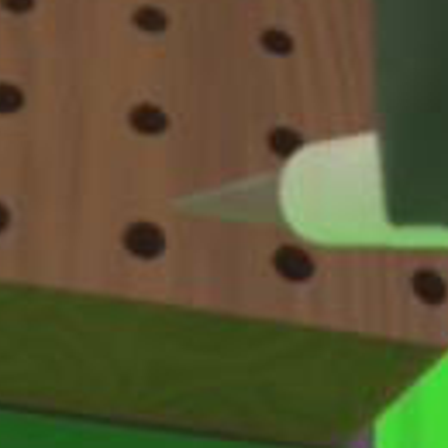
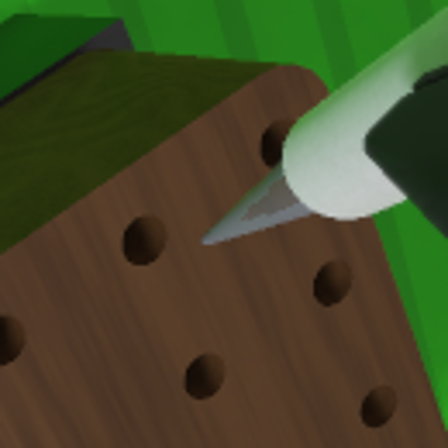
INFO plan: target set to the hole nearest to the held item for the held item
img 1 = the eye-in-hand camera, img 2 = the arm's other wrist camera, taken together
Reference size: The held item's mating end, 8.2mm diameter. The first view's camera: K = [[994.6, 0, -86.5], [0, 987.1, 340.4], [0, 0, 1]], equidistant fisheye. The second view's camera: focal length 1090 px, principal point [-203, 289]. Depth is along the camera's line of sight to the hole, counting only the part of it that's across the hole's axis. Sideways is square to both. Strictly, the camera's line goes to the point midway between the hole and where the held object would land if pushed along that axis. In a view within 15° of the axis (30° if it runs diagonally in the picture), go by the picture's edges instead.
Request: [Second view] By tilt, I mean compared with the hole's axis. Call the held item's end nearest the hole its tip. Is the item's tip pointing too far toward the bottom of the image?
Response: Yes

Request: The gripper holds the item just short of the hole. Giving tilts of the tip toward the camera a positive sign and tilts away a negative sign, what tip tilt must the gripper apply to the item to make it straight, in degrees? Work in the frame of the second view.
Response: +30°

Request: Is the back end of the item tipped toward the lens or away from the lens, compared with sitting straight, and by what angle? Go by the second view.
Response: Toward the lens, 30°

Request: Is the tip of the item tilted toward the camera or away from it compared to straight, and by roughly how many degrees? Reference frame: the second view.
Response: Away from the camera, 30°

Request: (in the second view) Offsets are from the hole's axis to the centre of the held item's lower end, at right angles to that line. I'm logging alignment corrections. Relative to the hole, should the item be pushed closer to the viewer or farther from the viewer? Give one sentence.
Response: It should be pushed farther from the viewer.

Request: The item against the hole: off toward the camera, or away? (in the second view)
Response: toward the camera

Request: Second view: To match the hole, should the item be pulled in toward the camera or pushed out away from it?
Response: Pushed out

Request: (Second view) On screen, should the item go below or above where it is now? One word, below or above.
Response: below

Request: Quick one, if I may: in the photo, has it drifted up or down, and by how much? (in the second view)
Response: Up, 3 mm

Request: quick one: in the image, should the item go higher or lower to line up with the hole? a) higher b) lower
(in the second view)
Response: b
